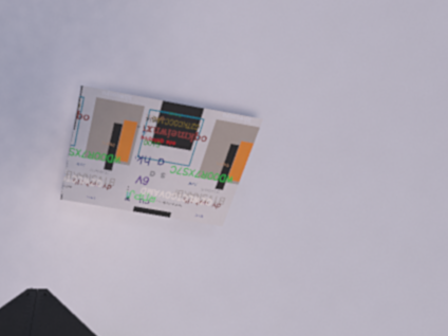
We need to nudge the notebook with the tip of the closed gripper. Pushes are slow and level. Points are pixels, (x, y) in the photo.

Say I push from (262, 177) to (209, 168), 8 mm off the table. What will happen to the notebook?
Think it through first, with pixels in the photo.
In the photo, it goes mostly left.
The center of mass is at (155, 159).
The push's line passes through the center of mass.
Pushing left, through the center of mass, slides it with almost no turn.
Answer: It slides along with almost no turn.
